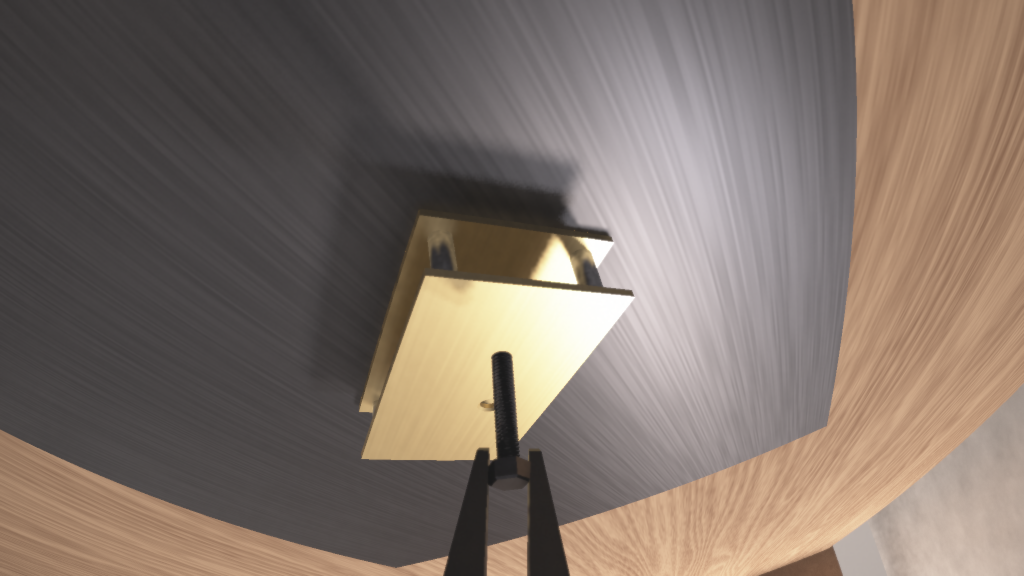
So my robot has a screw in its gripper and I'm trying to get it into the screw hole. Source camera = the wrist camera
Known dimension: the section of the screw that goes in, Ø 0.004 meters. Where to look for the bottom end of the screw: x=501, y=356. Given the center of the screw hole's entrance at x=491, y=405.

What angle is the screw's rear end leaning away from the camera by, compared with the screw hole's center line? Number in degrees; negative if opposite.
-2

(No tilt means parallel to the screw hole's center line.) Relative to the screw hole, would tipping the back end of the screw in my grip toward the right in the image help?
Yes

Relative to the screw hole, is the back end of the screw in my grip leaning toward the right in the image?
No

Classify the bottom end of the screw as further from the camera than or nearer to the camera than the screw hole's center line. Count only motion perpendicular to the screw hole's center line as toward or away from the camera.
nearer

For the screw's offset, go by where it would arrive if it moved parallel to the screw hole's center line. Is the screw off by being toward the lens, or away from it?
Toward the lens, 35.7 mm.
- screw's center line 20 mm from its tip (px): x=508, y=457
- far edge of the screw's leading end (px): x=502, y=361
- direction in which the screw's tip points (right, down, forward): [-0.06, -0.76, 0.64]
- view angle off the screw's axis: 57°
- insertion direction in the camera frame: [-0.17, -0.77, 0.62]

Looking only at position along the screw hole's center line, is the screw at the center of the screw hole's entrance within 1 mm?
no
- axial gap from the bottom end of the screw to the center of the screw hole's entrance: 8.6 mm
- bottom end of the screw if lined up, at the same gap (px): x=496, y=436
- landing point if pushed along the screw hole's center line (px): x=494, y=318
